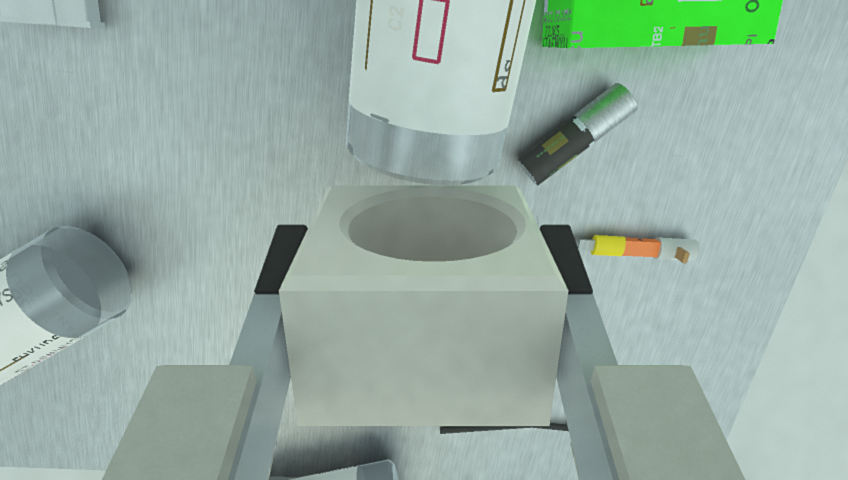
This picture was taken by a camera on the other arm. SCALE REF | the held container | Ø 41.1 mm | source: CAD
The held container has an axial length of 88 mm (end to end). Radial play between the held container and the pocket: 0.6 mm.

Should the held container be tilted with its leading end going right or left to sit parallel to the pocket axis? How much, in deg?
Right, 8.3°
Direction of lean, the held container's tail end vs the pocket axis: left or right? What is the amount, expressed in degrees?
Right, 8.3°
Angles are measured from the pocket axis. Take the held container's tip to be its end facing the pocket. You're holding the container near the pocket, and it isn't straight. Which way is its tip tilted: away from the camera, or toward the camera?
away
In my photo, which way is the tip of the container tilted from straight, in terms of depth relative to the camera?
Away from the camera
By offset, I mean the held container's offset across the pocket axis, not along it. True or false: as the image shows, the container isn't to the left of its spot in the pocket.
False
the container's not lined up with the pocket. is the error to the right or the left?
to the left
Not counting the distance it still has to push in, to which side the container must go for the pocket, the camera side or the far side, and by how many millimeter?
To the camera side, 16.6 mm.
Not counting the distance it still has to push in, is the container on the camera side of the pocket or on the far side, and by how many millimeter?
On the far side, 16.6 mm.
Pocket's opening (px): [432, 218]
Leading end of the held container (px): [421, 157]
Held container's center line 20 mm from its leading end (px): [433, 81]
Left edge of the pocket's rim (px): [348, 218]
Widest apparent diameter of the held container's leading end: 138 px
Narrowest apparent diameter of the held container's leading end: 46 px
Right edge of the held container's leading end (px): [489, 167]
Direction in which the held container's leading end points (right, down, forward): [-0.14, 0.86, 0.48]
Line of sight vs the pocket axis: 66.9°
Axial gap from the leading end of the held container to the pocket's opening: 10.8 mm
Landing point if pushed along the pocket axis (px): [421, 195]
